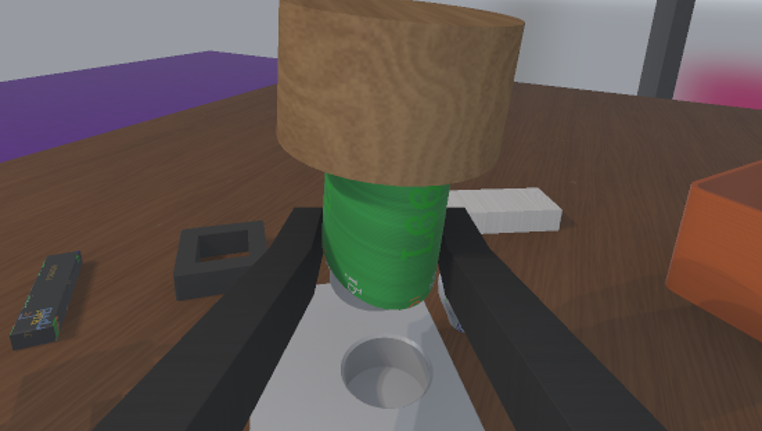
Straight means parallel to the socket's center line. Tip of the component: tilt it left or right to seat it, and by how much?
Right by 3°
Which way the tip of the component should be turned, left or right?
It should be turned to the right.
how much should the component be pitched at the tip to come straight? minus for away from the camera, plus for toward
+2°
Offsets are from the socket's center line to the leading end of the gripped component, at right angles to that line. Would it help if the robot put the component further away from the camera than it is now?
No
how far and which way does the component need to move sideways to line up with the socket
6 mm right
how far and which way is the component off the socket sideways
6 mm left
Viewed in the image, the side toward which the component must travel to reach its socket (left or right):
Right
